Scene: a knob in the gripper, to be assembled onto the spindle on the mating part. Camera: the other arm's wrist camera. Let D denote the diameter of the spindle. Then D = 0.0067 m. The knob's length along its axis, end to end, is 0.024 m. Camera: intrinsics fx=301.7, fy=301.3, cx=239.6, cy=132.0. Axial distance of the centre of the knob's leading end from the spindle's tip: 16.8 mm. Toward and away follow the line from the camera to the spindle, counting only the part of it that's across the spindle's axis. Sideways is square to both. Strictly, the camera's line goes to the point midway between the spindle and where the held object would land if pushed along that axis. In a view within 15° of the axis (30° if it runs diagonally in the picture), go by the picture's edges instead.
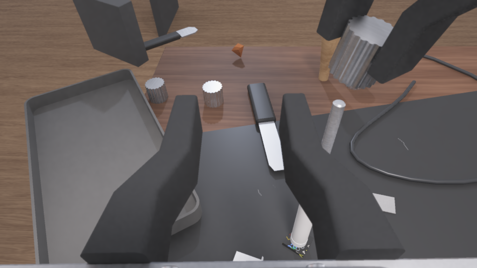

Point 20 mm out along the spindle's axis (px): (349, 68)
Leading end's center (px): (352, 72)

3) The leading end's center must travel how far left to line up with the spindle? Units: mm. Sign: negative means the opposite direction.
1.6

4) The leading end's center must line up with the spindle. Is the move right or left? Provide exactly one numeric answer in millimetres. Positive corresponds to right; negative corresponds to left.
-1.6
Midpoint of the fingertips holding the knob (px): (362, 49)
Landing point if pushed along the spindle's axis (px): (343, 100)
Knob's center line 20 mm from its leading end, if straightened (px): (363, 33)
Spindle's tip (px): (339, 102)

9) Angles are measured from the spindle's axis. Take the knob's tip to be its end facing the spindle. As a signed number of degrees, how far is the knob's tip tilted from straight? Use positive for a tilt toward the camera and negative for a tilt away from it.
-6°
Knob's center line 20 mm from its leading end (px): (370, 37)
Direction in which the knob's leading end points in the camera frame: [-0.14, 0.62, 0.77]
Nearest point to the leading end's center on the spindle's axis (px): (347, 74)

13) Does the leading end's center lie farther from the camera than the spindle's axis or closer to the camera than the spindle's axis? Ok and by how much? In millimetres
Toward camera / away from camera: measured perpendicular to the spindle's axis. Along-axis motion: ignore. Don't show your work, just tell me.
Farther, 3.0 mm

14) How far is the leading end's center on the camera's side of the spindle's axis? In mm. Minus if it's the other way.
-3.0
